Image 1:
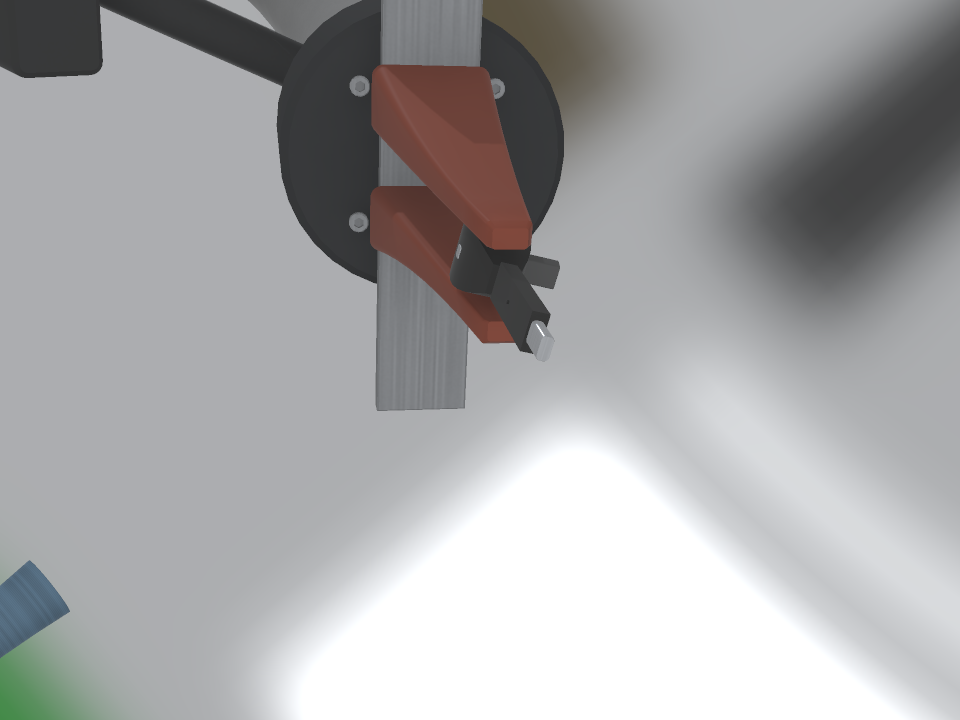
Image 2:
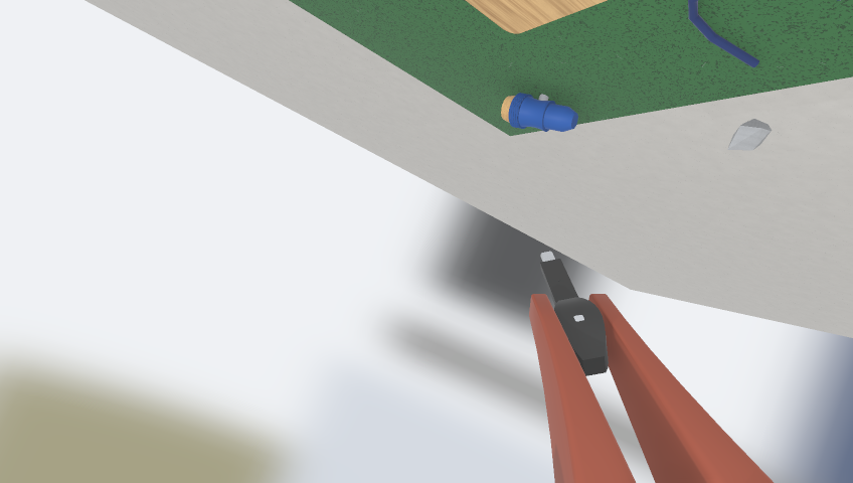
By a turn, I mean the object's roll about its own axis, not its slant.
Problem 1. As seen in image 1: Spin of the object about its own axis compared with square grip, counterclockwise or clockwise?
clockwise

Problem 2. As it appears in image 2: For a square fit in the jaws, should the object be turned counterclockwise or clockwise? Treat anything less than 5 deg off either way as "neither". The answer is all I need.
clockwise

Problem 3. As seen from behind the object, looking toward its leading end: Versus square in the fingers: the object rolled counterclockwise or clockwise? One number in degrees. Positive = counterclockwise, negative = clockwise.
+13.4
